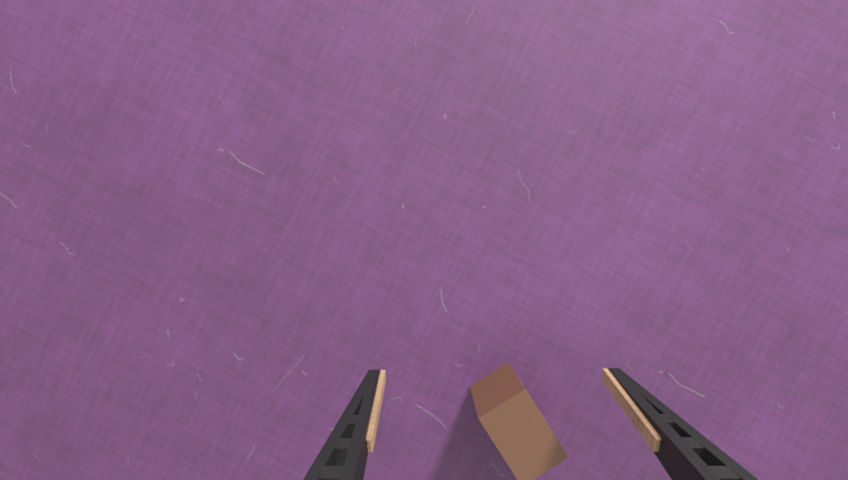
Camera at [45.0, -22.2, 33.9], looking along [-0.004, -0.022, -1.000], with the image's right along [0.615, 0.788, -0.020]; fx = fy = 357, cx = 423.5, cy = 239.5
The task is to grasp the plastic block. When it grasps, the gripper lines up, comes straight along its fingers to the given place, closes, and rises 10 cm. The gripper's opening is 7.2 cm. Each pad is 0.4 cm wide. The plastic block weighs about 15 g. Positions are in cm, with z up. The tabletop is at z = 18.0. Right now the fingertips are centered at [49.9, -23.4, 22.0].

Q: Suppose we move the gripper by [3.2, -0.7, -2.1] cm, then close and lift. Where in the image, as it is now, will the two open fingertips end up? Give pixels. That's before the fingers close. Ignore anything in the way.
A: [427, 428] and [612, 428]

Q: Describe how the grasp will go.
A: It's held firmly, and lifts cleanly.

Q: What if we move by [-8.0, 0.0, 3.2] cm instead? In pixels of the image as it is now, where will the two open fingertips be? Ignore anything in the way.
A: [170, 170] and [462, 165]

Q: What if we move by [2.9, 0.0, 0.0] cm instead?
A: [438, 442] and [655, 442]

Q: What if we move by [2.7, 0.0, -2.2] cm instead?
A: [434, 406] and [616, 406]

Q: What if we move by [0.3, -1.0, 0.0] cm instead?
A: [369, 400] and [584, 399]

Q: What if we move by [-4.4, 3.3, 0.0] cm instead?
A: [381, 210] and [597, 207]
